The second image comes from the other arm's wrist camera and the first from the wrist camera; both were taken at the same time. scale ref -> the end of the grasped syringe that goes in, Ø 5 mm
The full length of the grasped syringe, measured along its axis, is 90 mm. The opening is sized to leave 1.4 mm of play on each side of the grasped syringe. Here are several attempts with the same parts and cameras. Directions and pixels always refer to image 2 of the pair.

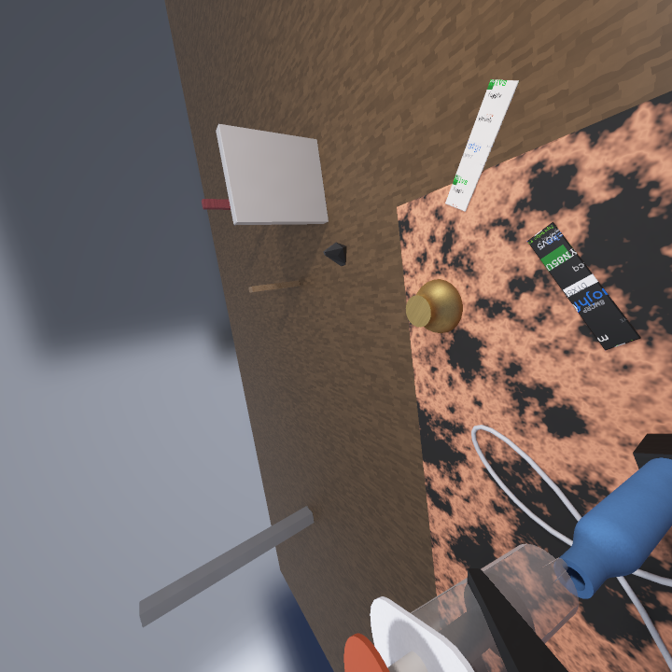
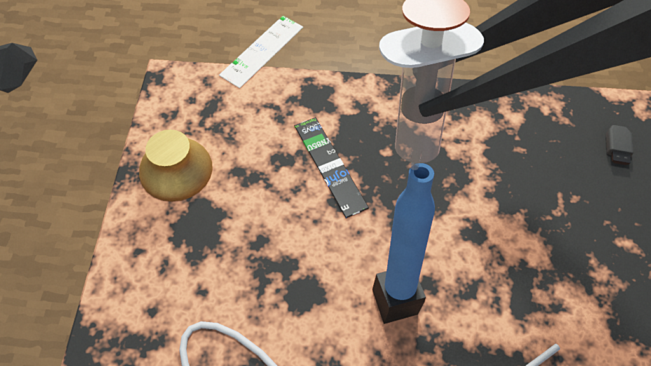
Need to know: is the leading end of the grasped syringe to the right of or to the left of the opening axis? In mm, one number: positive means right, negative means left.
-3.9

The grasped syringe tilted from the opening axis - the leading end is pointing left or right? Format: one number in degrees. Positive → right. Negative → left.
+1

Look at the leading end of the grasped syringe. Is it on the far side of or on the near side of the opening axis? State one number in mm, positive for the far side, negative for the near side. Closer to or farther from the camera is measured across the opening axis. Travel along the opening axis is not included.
+2.6

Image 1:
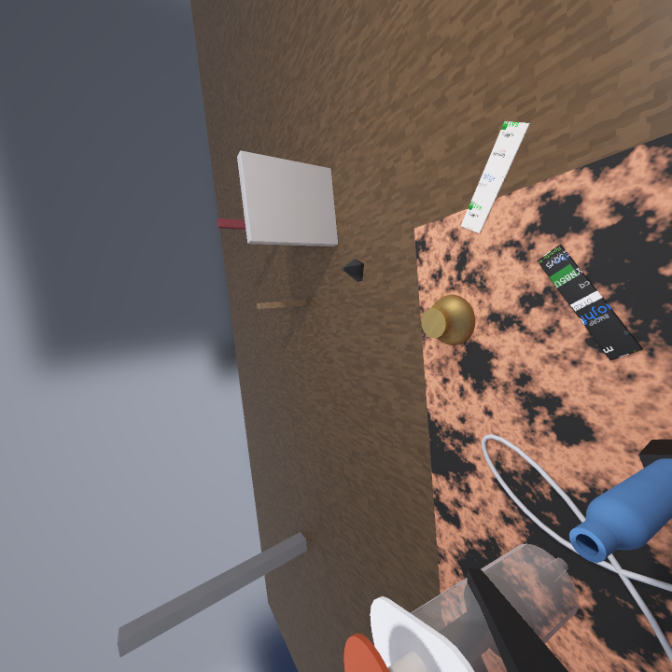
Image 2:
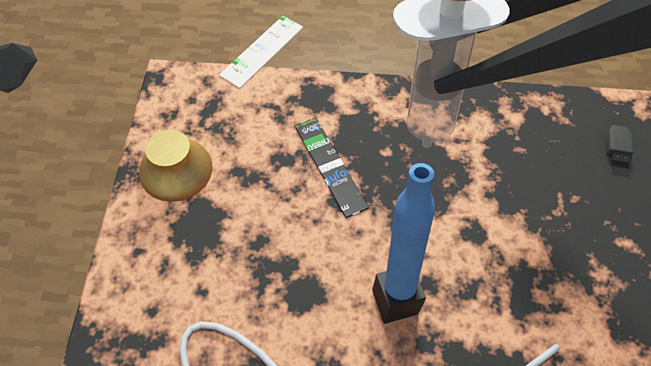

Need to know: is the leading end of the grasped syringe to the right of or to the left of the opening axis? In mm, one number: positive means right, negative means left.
0.0

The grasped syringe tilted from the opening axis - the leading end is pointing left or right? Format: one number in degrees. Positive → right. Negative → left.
0

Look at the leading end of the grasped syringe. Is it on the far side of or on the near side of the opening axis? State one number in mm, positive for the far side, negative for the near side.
0.0

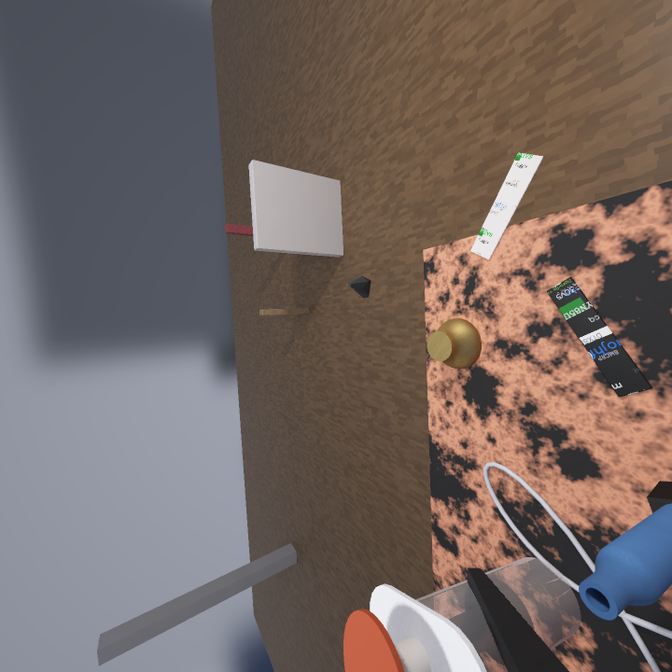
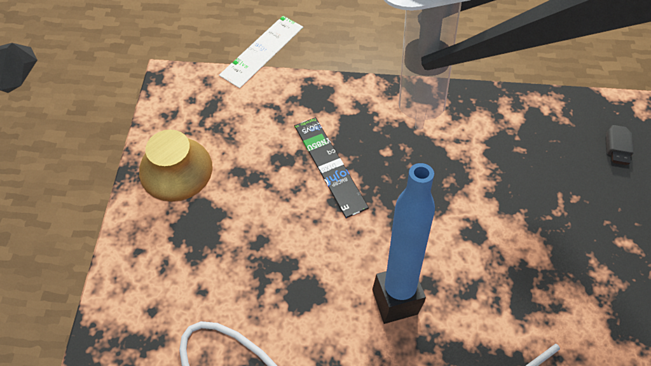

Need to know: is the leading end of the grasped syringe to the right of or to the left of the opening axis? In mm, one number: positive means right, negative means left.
-5.0

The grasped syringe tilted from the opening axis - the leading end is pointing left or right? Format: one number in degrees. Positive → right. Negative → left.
+2

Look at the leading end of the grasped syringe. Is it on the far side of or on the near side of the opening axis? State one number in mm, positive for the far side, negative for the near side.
+10.9

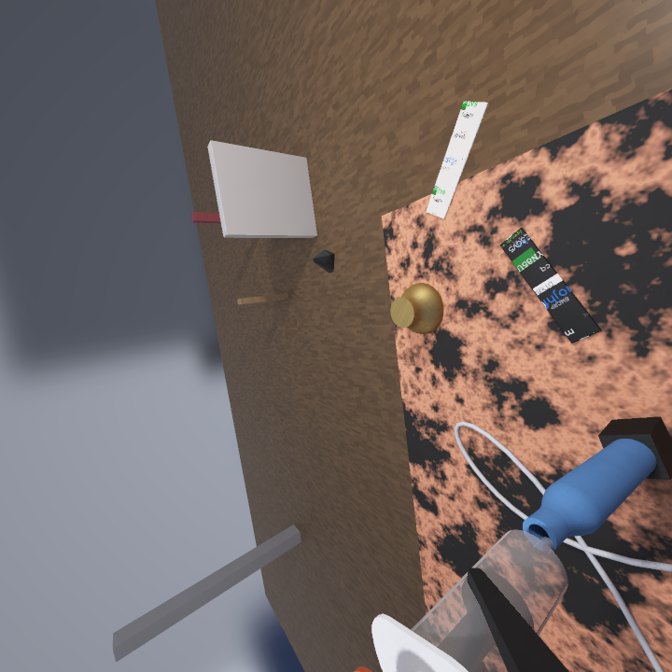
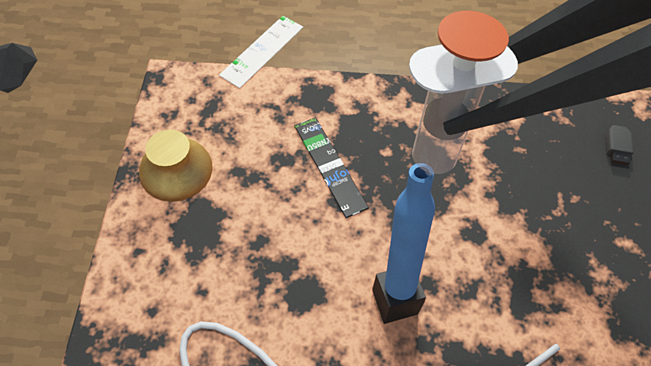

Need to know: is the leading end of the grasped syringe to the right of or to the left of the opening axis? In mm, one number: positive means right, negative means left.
+3.7

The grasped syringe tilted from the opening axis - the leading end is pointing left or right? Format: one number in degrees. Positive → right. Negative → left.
-4
